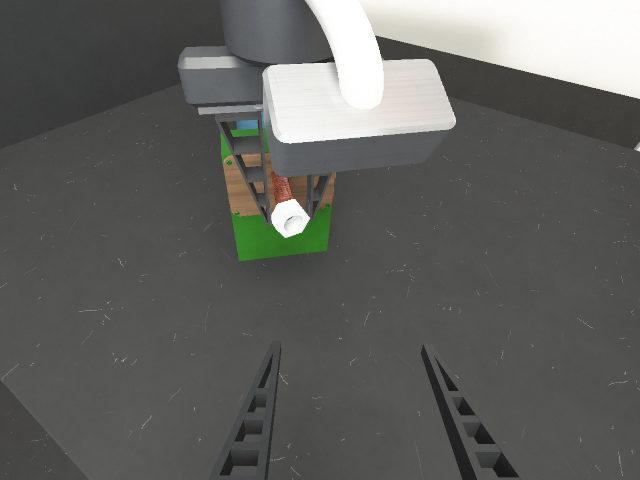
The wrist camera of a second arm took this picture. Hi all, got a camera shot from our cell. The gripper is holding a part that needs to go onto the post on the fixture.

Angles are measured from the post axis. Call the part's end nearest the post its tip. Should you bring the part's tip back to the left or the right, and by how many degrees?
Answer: The right, 16°

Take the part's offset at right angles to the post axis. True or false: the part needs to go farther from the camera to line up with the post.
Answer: True
